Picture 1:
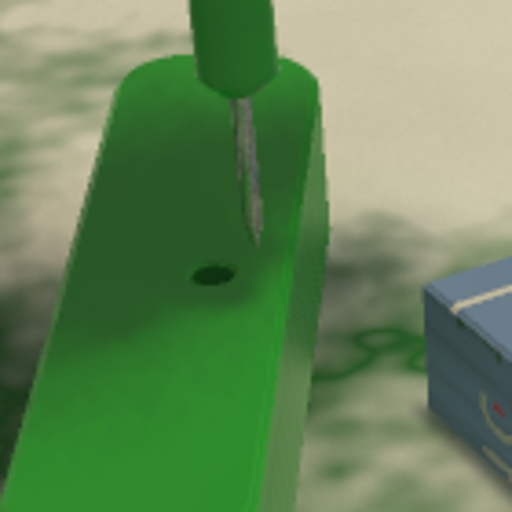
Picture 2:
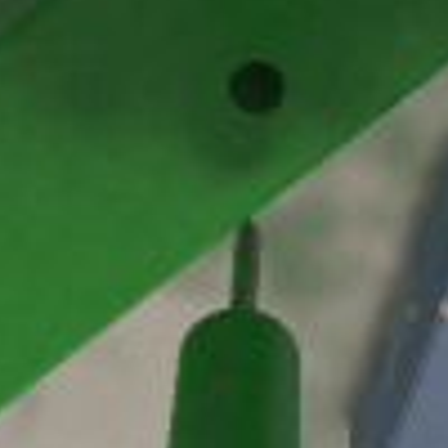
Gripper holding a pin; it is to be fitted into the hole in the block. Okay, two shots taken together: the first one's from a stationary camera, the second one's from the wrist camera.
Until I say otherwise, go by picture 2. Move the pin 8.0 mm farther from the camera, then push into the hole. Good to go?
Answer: No. That move goes the wrong way. Move the pin 8.0 mm closer to the camera. Then push it straight in.

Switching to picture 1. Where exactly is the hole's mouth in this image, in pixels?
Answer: (212, 272)

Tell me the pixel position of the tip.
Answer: (255, 246)

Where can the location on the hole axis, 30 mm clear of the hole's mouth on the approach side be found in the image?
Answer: (184, 21)

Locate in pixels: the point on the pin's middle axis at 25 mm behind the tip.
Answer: (233, 31)

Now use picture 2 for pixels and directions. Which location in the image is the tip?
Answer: (249, 218)

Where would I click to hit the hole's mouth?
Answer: (256, 90)

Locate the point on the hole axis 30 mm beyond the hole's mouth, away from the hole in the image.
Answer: (244, 282)

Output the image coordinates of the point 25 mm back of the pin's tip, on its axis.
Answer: (237, 399)

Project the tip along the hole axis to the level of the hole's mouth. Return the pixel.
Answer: (251, 180)

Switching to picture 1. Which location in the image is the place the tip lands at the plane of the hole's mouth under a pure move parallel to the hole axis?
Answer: (260, 297)
